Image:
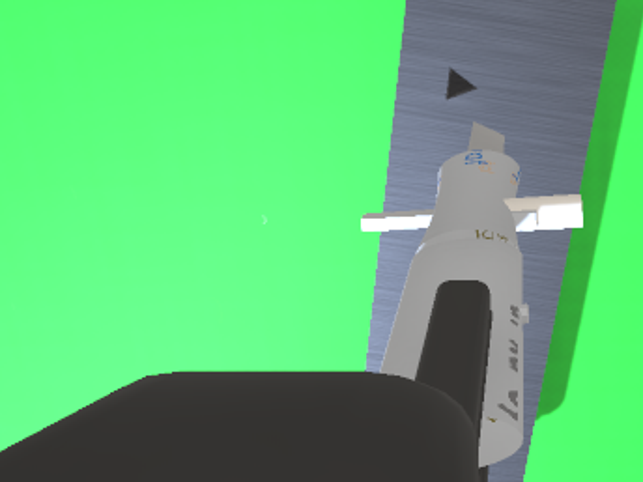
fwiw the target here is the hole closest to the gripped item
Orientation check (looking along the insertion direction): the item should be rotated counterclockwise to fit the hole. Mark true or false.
False
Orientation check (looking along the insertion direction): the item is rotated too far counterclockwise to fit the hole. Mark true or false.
True
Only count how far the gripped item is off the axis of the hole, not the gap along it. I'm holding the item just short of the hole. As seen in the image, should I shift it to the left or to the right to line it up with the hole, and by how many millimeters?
To the left, 7.7 mm
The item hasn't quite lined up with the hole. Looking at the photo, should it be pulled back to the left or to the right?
It should be pulled back to the left.
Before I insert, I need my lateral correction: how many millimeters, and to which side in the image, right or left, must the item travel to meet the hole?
7.7 mm, left
